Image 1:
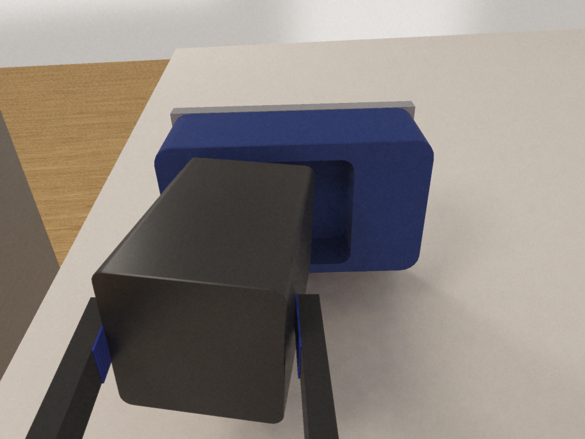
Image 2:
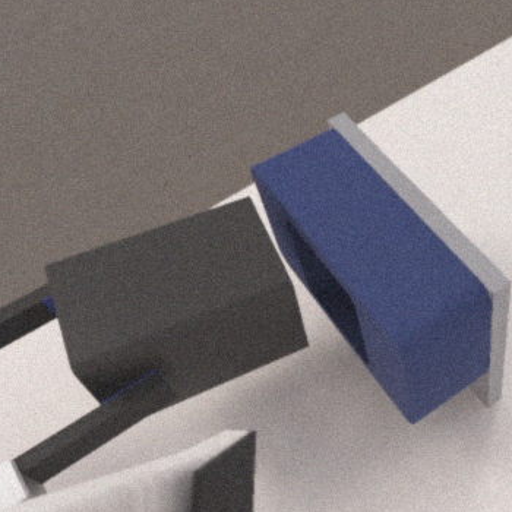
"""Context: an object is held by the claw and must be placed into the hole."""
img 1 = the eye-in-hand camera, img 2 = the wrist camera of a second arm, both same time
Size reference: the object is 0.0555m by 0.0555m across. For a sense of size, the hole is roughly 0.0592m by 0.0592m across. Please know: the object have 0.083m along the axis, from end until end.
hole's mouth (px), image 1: (291, 216)
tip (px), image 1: (251, 217)
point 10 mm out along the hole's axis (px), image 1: (291, 228)
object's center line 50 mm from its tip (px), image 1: (222, 285)
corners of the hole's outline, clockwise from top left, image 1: (224, 163), (355, 159), (350, 263), (236, 266)
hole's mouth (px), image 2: (328, 294)
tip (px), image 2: (280, 272)
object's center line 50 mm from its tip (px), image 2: (167, 316)
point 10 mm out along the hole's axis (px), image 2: (309, 305)
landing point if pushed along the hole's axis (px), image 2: (305, 258)
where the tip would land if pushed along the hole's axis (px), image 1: (253, 203)

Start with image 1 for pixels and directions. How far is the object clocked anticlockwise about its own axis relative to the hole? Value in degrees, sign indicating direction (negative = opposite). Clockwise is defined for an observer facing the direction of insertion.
-2.8

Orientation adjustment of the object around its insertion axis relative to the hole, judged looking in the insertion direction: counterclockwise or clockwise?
counterclockwise

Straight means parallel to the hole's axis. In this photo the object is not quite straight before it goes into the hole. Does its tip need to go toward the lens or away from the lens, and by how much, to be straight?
Toward the lens, 2.0°

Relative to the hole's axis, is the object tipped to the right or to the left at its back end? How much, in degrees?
left, 8.3 deg

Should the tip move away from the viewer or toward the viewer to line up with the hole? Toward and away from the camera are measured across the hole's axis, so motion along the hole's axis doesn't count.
away

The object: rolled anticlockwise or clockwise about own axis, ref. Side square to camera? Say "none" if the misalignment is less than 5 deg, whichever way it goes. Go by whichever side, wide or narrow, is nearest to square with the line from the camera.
anticlockwise
